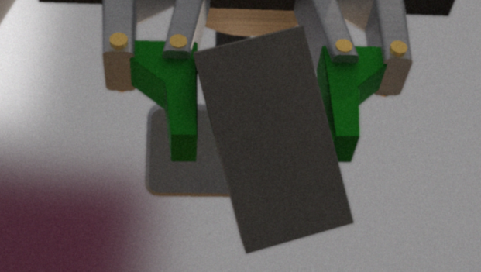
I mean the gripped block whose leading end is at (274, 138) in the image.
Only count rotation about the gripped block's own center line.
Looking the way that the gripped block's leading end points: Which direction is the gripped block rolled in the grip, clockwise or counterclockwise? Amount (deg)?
Clockwise, 16°
